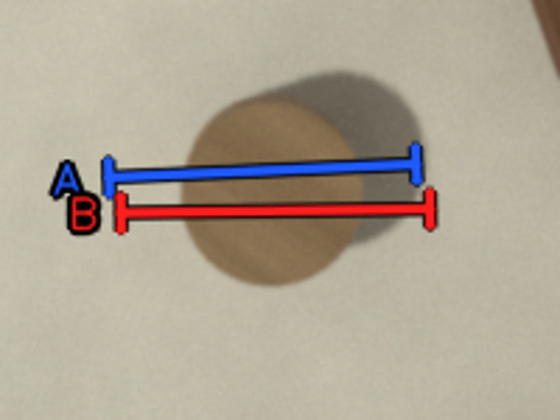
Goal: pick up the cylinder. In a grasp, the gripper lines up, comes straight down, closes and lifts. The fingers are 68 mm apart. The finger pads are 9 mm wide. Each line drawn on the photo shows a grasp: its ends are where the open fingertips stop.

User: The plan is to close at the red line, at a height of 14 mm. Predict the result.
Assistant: It's held firmly, and lifts cleanly.
